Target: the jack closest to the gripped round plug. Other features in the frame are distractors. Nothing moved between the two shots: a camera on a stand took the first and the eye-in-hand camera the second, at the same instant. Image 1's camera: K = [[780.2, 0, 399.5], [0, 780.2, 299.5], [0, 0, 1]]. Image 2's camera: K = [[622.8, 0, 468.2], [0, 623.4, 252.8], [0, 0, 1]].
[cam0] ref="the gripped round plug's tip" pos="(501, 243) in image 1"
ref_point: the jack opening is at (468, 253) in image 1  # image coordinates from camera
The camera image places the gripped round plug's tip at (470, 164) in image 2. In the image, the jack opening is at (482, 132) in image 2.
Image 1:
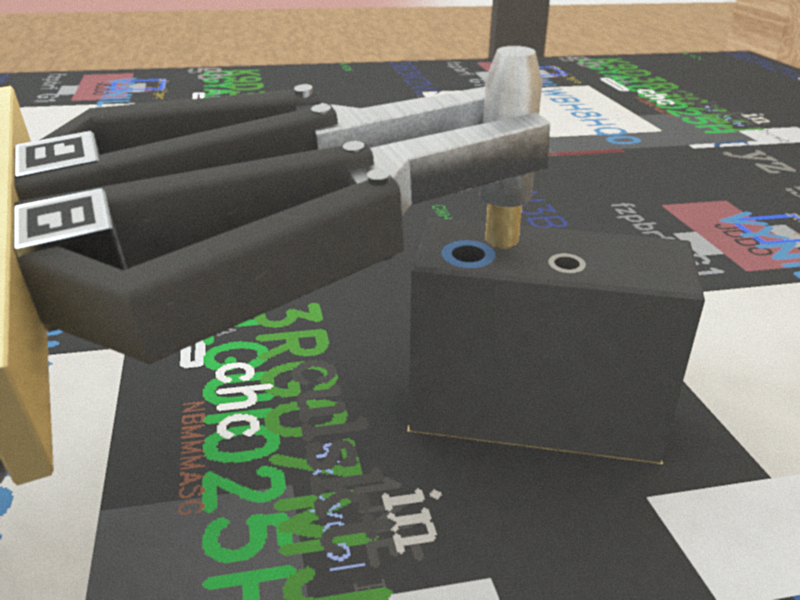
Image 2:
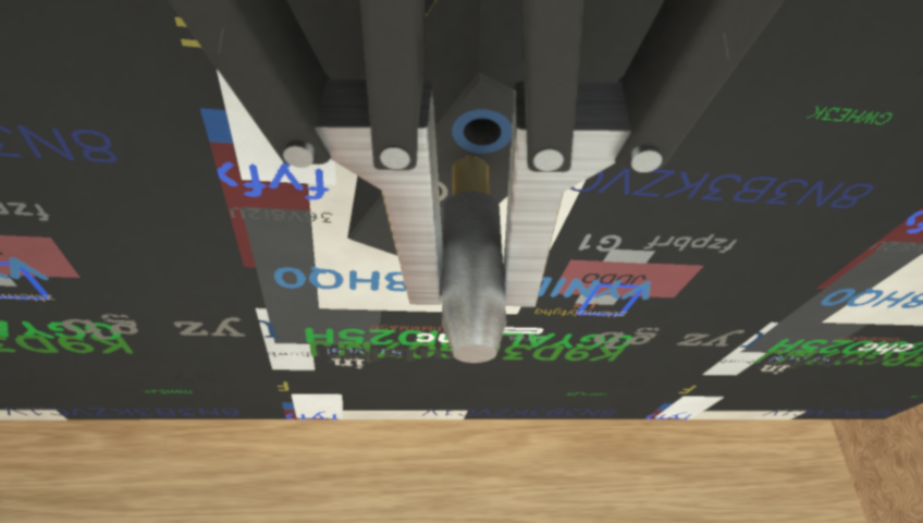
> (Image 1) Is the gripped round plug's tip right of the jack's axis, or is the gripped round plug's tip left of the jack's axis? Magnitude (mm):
right, 8.7 mm
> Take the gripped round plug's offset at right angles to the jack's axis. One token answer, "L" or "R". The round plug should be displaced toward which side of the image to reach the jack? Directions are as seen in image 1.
L
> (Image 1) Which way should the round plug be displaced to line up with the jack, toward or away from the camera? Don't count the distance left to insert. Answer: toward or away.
toward
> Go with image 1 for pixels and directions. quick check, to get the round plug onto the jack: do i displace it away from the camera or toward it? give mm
toward the camera, 1.5 mm
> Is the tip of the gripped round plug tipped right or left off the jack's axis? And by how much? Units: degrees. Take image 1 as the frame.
right, 1°
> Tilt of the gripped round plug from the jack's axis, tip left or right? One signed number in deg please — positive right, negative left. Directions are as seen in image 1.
1
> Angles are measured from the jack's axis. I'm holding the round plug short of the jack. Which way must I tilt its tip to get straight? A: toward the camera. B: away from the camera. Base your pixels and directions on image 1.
B
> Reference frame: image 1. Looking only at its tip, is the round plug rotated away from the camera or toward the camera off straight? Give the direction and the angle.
Toward the camera, 2°
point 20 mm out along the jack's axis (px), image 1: (472, 186)
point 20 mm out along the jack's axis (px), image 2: (481, 196)
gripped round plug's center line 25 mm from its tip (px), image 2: (472, 248)
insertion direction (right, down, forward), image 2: [0.02, -0.83, 0.56]
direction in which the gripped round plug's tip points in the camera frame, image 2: [-0.02, -0.83, 0.55]
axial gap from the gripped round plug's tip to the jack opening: 3.0 mm
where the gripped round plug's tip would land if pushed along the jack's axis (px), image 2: (470, 155)
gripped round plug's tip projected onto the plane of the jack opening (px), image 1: (500, 253)
